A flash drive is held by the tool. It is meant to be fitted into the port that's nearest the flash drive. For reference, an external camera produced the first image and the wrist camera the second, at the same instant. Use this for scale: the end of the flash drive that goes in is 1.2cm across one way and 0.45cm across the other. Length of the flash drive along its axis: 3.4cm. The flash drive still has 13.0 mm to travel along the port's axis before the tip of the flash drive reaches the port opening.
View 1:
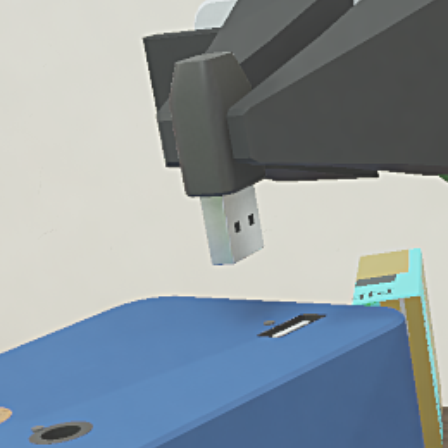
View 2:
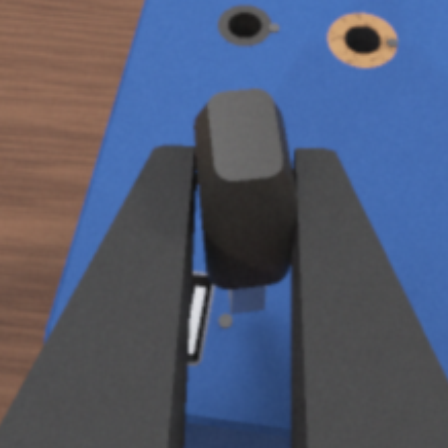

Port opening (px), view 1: (292, 325)
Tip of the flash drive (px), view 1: (238, 256)
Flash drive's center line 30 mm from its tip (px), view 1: (207, 80)
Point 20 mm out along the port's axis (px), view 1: (271, 213)
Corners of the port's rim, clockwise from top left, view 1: (257, 335), (304, 314), (325, 315), (279, 337)
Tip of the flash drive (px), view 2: (242, 268)
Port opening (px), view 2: (188, 316)
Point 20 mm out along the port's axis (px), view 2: (181, 256)
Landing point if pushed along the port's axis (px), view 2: (241, 305)
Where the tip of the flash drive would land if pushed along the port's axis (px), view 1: (252, 327)
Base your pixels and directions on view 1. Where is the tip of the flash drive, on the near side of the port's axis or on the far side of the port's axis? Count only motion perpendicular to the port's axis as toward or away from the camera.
Far side
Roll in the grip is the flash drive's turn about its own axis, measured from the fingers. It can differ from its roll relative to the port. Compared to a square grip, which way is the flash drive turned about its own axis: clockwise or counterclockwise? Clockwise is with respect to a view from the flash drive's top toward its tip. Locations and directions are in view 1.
Counterclockwise
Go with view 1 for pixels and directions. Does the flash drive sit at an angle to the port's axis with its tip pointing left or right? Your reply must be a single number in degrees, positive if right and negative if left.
-1
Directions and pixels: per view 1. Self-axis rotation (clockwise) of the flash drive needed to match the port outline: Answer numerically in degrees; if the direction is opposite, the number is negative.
15
